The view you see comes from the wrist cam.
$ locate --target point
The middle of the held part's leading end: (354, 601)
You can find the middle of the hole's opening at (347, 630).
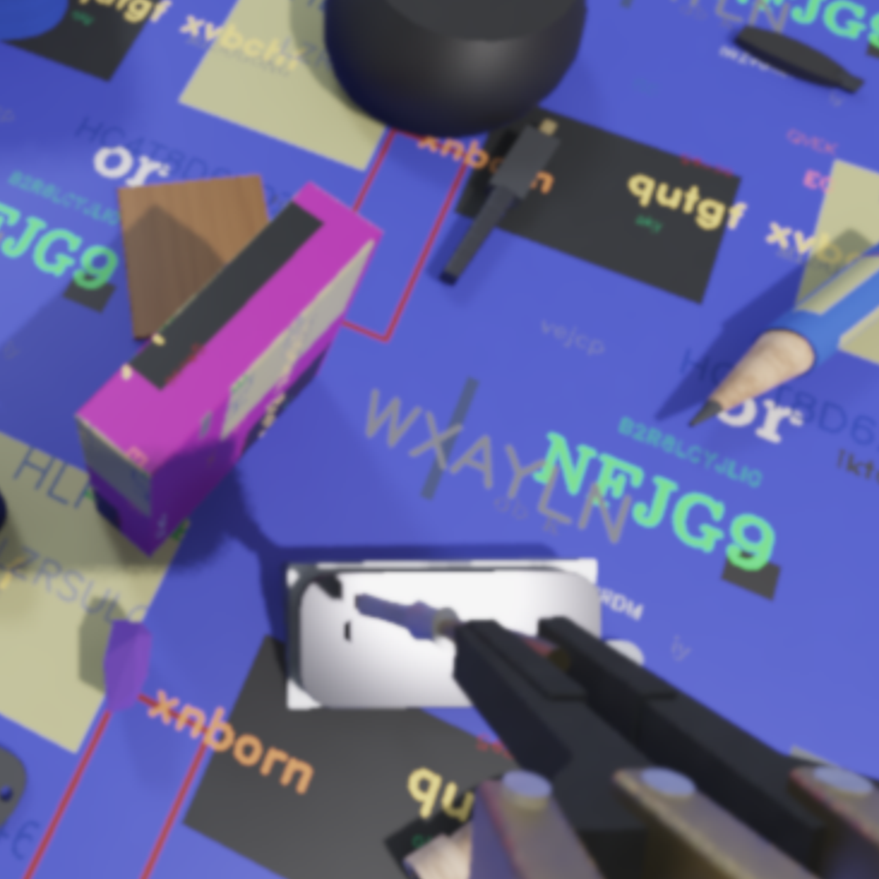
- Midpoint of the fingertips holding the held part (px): (512, 651)
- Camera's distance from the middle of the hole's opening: 22.1 cm
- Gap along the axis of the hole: 4.9 mm
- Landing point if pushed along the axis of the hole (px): (349, 597)
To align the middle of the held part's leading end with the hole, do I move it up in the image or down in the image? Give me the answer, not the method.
Down
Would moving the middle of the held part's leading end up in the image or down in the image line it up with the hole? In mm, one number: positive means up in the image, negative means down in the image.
-9.4
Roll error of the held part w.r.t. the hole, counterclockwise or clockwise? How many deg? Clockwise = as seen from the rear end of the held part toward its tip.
Unclear from this view: probably between 10° clockwise and 21° counterclockwise. I'd look again from closer, or from another side.
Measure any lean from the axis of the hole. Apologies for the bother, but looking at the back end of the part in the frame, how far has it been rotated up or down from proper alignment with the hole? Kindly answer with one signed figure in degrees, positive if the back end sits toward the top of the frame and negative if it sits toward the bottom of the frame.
+5°
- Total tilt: 8°
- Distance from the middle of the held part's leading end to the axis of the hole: 9.4 mm
